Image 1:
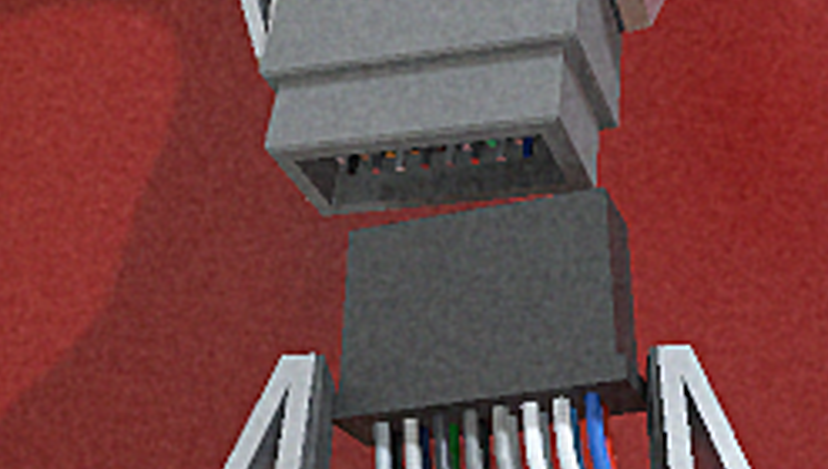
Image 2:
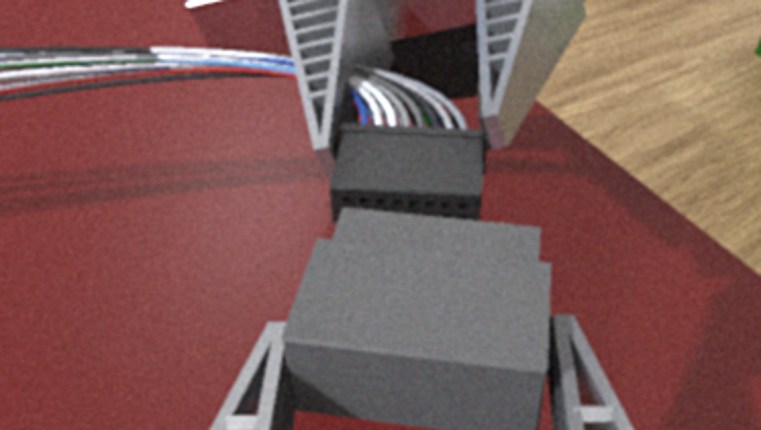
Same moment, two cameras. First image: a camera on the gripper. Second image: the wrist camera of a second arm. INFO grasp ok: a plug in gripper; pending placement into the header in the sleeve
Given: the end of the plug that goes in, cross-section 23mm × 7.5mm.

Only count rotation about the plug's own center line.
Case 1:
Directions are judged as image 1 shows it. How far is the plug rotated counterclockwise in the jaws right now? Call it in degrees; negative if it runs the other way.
+16.8
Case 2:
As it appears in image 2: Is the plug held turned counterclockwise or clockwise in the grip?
Clockwise
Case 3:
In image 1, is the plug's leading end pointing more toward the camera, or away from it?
Away
